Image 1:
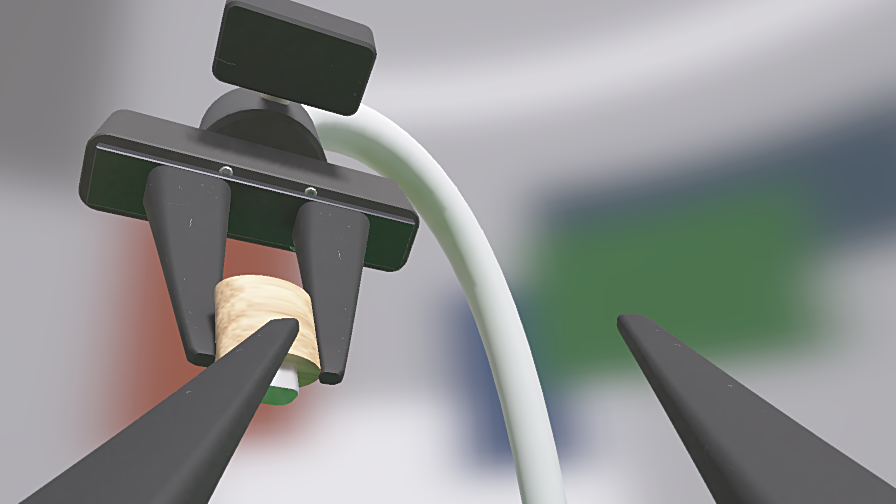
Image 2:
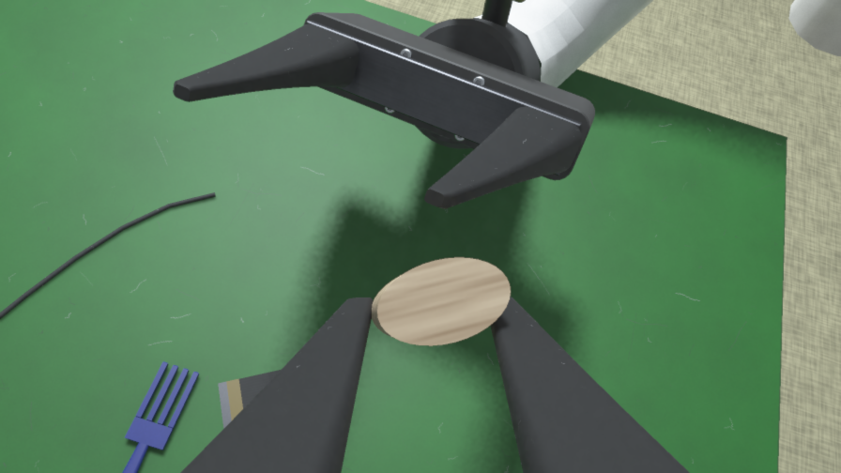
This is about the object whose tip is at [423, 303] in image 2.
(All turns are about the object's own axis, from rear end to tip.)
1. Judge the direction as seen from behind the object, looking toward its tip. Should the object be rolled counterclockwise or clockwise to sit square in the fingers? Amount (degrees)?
Clockwise, 13°
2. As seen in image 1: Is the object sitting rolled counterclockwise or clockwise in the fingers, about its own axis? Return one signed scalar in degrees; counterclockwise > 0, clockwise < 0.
-13
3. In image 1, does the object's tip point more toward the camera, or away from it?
Toward
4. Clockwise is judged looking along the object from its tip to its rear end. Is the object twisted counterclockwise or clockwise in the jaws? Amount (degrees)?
Clockwise, 13°
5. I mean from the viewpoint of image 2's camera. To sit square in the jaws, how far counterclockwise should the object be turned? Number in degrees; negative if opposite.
-13
